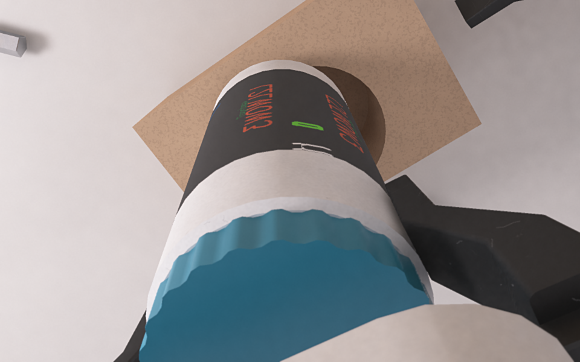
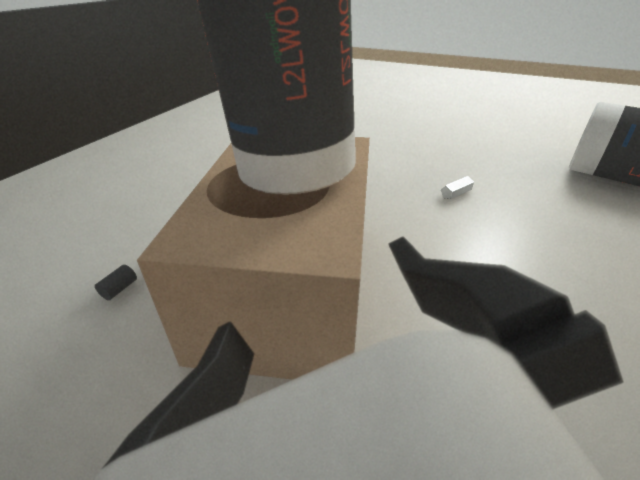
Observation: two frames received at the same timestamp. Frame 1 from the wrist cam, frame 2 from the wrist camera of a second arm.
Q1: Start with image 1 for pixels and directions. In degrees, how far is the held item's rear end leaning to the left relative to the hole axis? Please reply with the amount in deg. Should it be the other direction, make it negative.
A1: -2.4
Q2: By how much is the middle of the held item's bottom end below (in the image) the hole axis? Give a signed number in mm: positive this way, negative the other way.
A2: -5.2
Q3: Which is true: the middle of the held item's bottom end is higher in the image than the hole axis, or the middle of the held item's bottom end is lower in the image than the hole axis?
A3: Higher
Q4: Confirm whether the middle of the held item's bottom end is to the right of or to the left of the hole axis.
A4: Left
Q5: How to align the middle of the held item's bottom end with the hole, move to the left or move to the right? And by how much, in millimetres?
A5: 17.7 mm right
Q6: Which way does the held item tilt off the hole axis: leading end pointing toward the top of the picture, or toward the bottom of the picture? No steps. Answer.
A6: Up
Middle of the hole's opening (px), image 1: (317, 135)
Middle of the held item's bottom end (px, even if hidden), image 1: (281, 127)
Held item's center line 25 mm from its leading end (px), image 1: (282, 146)
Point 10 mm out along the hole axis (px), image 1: (318, 140)
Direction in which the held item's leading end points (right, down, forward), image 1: [-0.04, -0.41, 0.91]
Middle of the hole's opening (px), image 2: (268, 184)
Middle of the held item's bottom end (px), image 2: (297, 166)
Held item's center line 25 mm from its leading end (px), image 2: (291, 123)
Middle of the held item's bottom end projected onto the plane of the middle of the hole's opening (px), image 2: (297, 175)
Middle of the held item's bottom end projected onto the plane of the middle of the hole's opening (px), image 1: (281, 124)
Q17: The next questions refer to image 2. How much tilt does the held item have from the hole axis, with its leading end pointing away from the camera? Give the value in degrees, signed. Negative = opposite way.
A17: -1.3
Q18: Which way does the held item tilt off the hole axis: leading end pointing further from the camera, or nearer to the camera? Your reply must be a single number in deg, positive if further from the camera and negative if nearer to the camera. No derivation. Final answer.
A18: -1.3
